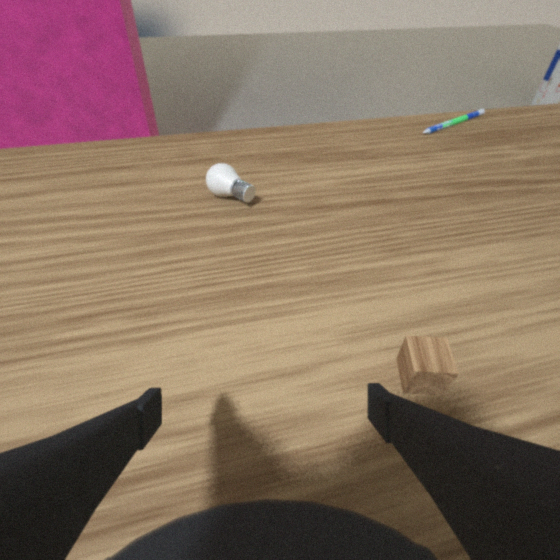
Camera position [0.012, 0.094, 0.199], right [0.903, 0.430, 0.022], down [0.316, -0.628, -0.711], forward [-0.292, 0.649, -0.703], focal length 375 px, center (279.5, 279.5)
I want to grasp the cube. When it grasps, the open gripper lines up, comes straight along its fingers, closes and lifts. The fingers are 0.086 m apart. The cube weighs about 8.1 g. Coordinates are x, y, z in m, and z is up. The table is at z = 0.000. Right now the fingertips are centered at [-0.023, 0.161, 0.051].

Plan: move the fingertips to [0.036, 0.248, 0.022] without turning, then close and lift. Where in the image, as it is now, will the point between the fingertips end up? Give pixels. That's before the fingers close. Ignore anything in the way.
[424, 344]

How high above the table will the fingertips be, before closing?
0.022 m

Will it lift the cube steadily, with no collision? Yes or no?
Yes

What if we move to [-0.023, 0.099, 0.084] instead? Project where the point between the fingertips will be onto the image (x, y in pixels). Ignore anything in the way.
[153, 548]

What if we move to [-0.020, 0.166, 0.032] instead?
[276, 416]

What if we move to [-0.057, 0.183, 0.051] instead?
[224, 336]
